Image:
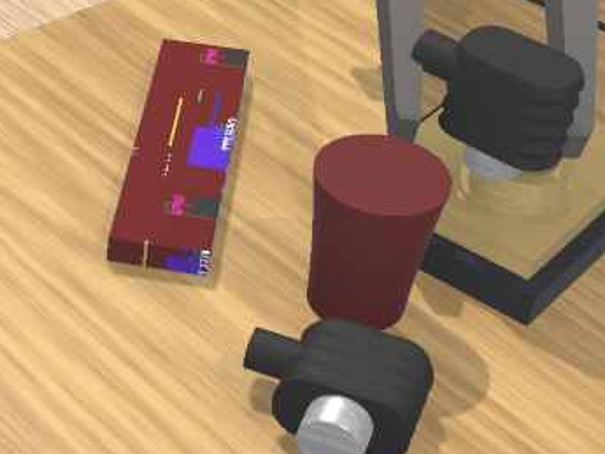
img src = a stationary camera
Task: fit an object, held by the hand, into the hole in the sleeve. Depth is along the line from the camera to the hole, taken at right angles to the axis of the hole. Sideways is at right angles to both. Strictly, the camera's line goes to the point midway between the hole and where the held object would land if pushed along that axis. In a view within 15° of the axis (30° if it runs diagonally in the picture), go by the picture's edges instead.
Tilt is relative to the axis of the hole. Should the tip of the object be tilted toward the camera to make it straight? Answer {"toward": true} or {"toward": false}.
{"toward": true}

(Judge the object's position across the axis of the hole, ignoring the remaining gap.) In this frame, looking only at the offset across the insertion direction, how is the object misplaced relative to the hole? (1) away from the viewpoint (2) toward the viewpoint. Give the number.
2

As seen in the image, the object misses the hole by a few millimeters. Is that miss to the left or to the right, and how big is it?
To the left, 7 mm

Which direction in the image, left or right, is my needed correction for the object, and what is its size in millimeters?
Right, 7 mm
